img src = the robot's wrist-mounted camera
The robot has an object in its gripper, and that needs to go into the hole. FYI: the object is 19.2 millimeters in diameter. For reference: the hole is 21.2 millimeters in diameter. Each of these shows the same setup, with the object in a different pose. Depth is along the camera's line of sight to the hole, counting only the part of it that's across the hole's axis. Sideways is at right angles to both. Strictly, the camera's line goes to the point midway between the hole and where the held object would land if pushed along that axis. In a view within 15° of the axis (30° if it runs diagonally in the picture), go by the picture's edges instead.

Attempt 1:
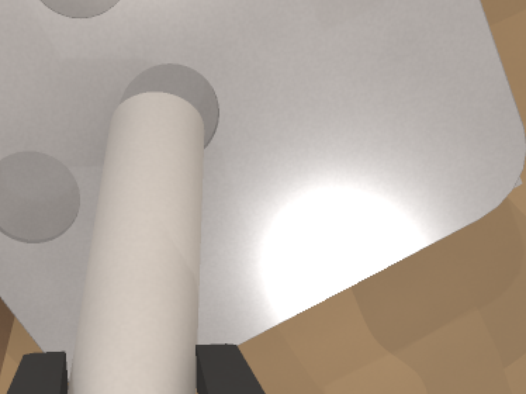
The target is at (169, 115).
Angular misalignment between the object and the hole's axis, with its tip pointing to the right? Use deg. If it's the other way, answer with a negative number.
7
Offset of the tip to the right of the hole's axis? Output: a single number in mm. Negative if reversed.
-2.8

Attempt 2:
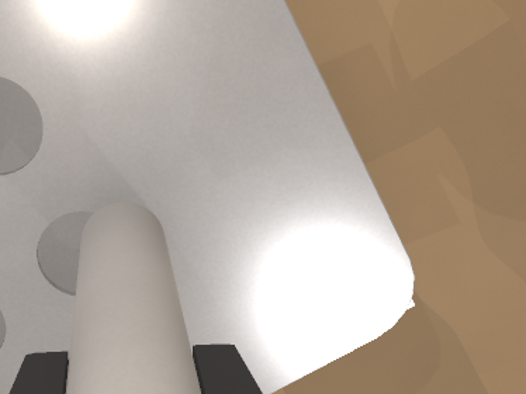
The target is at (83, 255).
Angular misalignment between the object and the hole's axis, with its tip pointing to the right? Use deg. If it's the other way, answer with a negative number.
0
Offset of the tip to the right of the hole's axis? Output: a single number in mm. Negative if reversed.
9.2

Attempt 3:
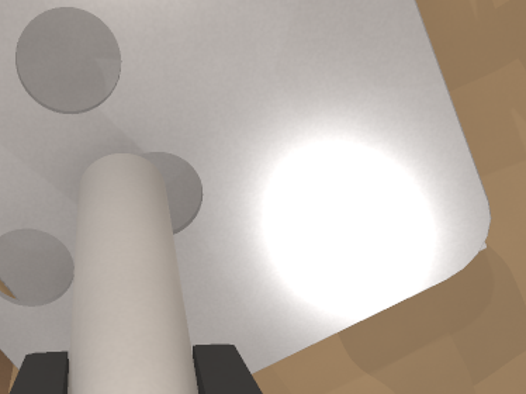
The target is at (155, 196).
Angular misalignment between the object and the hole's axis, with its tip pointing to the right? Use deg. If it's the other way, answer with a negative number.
1
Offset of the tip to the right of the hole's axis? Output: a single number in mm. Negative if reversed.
-7.4

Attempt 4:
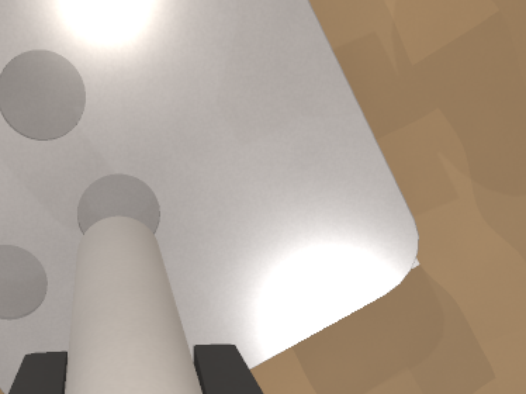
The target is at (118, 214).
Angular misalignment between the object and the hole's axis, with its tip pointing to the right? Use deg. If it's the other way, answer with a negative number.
-1
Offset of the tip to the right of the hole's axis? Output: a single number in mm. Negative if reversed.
-0.5

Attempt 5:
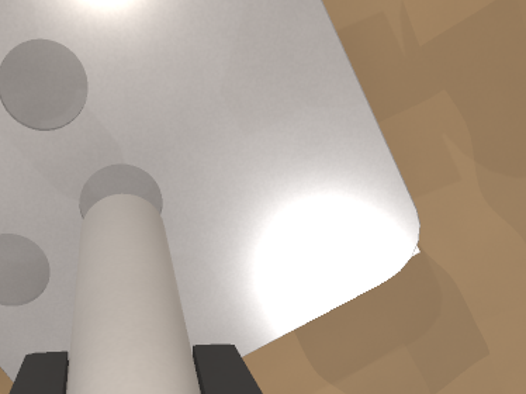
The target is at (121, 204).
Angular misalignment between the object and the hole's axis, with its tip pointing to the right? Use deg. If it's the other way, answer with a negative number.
0
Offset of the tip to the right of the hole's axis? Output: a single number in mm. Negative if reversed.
0.0

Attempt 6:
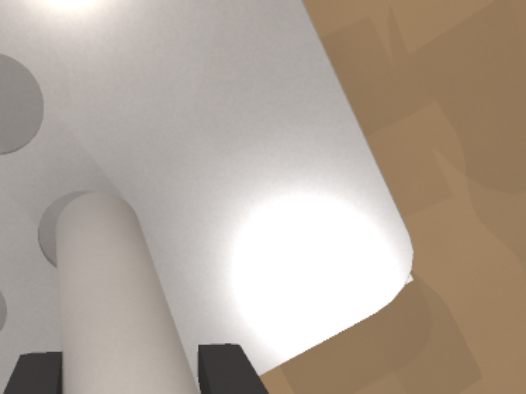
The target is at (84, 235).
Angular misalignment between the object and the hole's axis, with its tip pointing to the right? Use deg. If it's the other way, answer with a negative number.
-3
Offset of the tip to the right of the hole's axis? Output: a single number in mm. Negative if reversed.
3.1

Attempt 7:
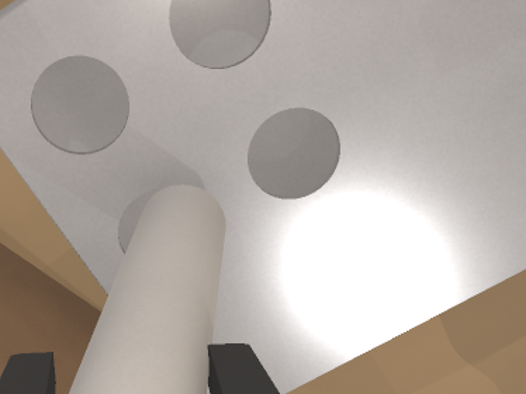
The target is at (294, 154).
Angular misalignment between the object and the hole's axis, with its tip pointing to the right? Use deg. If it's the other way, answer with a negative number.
11
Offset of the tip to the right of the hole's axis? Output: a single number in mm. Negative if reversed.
-29.1

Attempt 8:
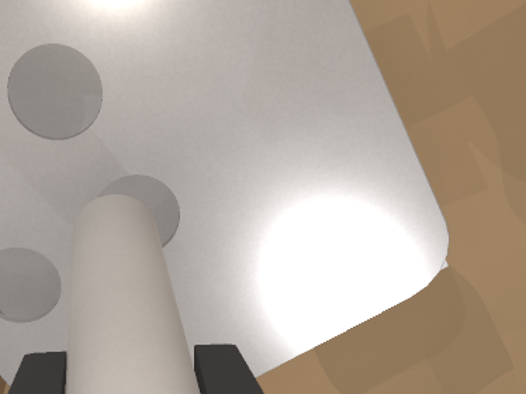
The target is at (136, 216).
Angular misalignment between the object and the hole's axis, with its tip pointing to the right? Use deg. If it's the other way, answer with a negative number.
-1
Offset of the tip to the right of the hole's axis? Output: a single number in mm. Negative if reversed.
-5.3
